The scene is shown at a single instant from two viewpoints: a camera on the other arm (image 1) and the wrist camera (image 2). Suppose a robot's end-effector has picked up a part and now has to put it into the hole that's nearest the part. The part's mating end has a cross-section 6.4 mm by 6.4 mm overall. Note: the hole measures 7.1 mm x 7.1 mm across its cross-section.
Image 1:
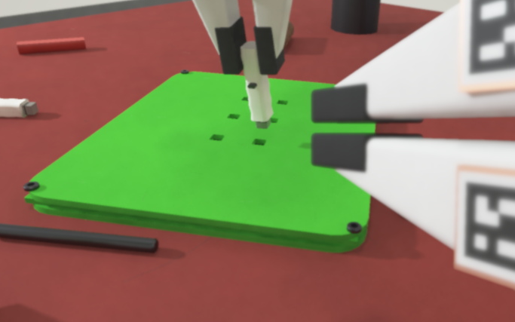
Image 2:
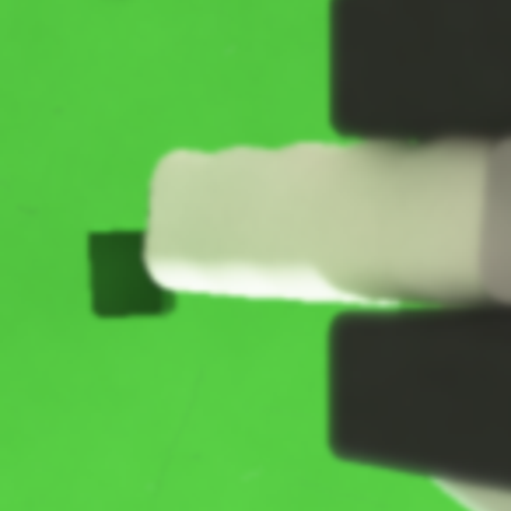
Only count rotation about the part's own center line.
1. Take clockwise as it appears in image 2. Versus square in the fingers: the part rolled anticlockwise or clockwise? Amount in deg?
clockwise, 6°
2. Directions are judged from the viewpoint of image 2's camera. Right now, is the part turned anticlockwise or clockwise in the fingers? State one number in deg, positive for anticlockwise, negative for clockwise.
-6
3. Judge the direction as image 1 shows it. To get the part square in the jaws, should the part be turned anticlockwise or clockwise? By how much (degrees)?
anticlockwise, 6°
